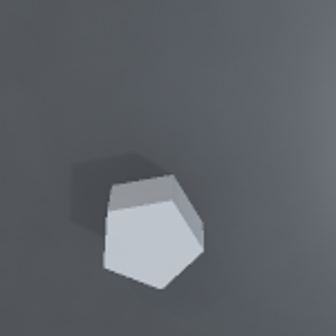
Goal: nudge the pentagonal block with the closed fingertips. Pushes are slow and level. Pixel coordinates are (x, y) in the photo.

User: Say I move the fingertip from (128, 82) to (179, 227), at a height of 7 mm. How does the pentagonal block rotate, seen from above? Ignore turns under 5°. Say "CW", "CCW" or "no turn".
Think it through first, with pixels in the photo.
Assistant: In the photo, it goes mostly down.
The center of mass is at (150, 230). Projected to the push's height, it's at (151, 225).
The push's line passes right of the center of mass.
Pushing down, right of the center of mass, turns it clockwise.
Answer: CW
